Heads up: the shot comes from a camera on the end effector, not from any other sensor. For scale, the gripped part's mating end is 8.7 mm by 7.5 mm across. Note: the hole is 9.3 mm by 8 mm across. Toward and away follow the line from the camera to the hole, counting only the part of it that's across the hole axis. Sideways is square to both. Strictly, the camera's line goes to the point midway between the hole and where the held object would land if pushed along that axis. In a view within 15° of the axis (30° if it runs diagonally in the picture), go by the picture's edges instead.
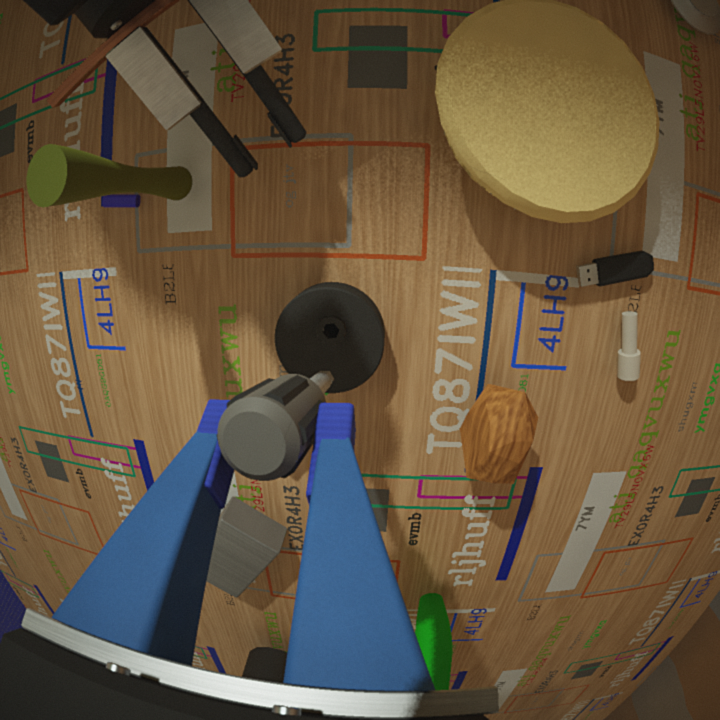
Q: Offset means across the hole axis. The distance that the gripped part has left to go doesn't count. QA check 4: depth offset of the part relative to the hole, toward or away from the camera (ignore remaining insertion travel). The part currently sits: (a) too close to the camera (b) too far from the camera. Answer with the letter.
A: b

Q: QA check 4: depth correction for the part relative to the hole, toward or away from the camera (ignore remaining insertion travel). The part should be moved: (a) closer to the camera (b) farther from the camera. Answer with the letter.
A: a

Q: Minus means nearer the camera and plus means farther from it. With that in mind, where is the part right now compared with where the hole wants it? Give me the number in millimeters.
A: +14.5 mm

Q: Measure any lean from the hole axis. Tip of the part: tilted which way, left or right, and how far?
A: 7° to the right

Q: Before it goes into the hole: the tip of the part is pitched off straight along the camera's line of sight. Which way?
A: Away from the lens

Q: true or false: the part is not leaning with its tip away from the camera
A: false

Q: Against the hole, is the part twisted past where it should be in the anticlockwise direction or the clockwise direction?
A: clockwise

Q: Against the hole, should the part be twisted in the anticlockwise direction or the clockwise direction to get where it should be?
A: anticlockwise

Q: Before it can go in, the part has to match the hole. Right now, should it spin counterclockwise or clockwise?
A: counterclockwise

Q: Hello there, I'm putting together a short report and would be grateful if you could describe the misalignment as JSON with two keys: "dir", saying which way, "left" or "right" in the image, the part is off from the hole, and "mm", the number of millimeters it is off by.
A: {"dir": "right", "mm": 7.4}
